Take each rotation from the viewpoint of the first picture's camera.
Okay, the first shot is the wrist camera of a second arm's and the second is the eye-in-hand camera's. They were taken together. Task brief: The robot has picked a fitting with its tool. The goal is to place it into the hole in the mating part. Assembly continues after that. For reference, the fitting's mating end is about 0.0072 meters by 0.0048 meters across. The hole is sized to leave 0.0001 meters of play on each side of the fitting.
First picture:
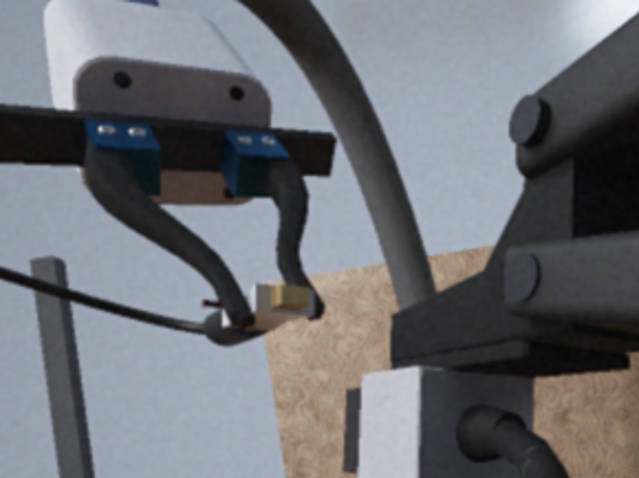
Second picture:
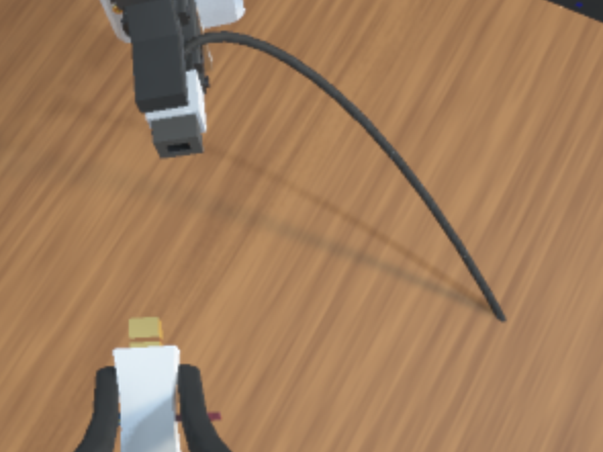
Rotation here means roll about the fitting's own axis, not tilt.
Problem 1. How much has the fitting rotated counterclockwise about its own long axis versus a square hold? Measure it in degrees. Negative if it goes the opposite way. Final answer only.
-11
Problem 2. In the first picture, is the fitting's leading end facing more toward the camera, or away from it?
Toward
